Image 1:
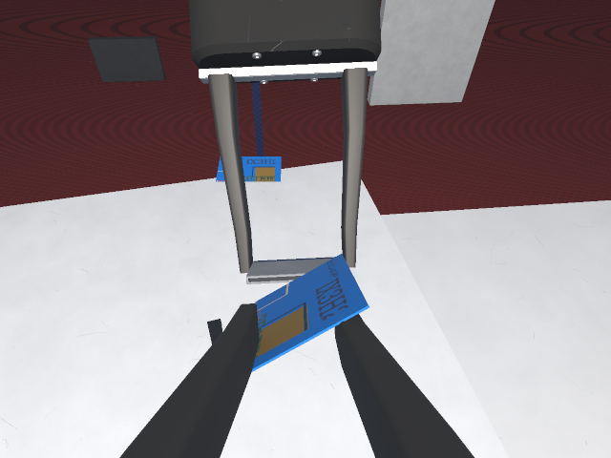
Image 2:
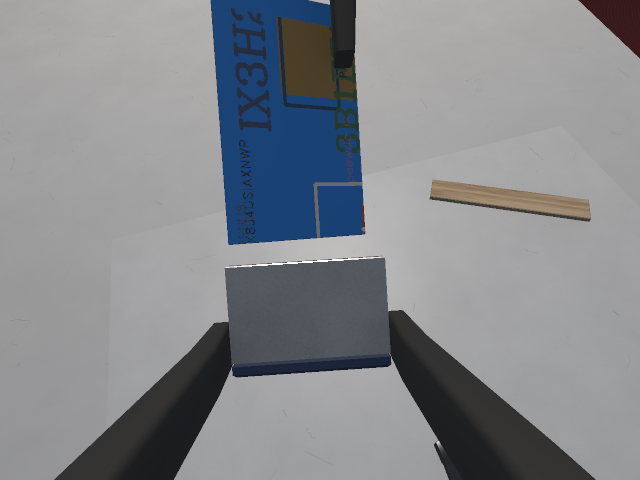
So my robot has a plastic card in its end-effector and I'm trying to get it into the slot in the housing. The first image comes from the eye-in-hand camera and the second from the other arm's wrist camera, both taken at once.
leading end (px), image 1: (298, 278)
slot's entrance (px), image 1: (297, 277)
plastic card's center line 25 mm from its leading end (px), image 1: (298, 292)
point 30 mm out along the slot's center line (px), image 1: (297, 293)
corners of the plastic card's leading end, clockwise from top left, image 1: (257, 300), (339, 254), (340, 256), (258, 302)
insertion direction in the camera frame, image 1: [-0.02, -0.15, 0.99]
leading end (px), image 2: (302, 239)
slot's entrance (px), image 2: (305, 261)
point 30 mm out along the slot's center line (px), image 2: (299, 178)
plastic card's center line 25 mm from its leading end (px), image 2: (297, 169)
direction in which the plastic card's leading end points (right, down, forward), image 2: [0.06, 1.00, 0.04]
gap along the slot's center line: 0.0080 m
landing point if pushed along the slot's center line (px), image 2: (303, 261)
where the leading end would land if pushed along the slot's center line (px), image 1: (298, 274)
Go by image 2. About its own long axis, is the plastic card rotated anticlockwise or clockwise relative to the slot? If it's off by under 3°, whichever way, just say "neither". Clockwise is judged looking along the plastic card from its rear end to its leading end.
anticlockwise
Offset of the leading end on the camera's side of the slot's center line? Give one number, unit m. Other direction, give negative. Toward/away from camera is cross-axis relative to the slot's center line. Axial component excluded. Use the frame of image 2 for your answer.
0.0018
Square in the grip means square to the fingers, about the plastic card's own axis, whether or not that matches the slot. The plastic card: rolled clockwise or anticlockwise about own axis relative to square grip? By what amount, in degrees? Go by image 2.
27° anticlockwise
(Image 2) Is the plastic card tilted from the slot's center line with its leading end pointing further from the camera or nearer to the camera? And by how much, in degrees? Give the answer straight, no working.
0°
